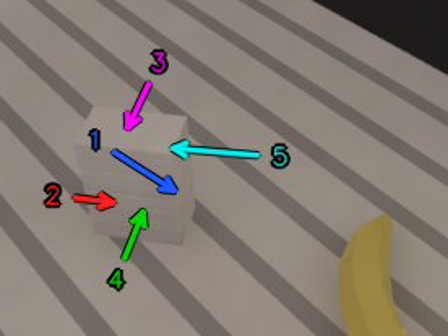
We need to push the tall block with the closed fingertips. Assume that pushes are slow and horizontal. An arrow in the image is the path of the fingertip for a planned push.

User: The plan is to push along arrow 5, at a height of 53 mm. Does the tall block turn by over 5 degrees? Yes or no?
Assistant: Yes

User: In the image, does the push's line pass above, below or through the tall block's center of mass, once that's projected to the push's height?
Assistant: Above it

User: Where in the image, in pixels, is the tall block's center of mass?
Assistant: [138, 177]

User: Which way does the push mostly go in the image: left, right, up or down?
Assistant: left

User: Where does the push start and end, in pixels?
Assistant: From [257, 155] to [173, 148]
